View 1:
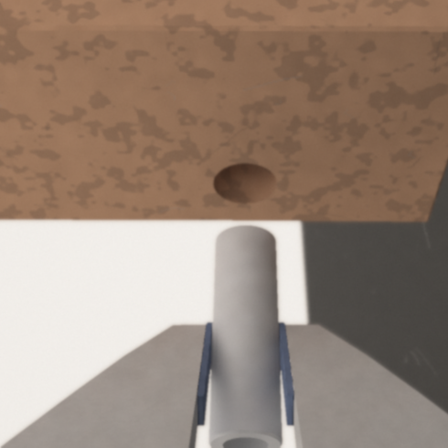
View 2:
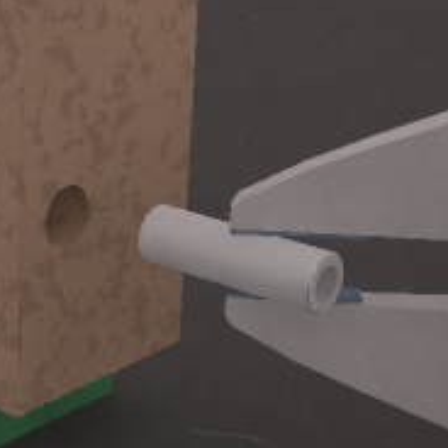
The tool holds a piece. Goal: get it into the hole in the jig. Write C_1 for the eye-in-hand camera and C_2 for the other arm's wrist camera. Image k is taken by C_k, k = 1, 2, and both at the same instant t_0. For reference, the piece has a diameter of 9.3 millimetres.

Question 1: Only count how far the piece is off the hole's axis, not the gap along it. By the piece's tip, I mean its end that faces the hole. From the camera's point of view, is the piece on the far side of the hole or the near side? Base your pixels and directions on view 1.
The near side
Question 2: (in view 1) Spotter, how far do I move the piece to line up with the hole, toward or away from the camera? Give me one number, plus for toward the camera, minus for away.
-4 mm
